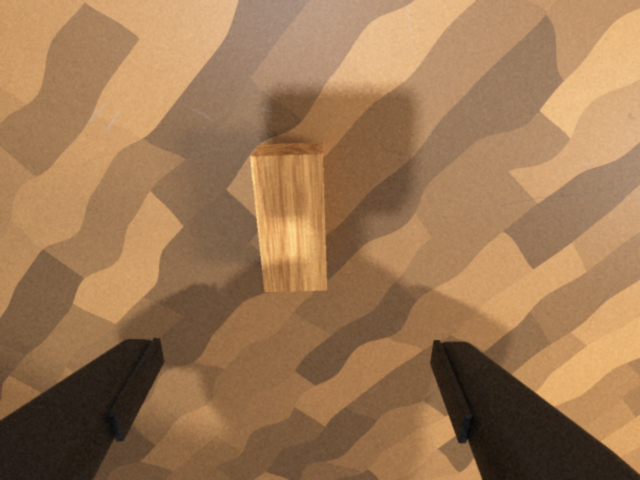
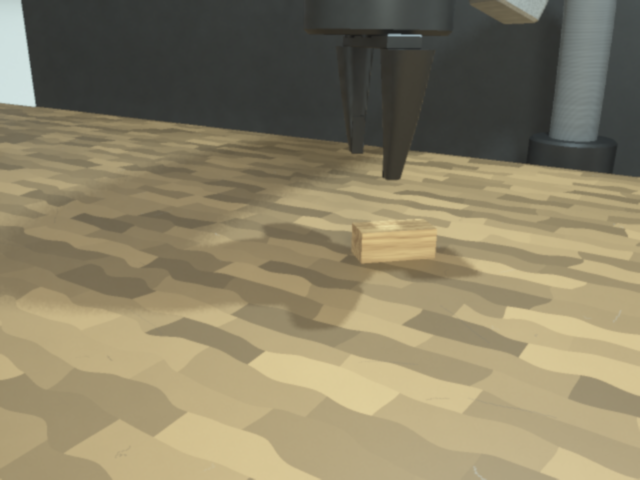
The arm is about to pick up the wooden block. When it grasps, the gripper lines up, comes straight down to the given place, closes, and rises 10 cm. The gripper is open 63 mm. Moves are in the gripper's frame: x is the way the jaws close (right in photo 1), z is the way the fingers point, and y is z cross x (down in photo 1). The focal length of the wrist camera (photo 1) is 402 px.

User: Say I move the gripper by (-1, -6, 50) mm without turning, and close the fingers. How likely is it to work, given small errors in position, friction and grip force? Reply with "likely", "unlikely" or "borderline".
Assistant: likely
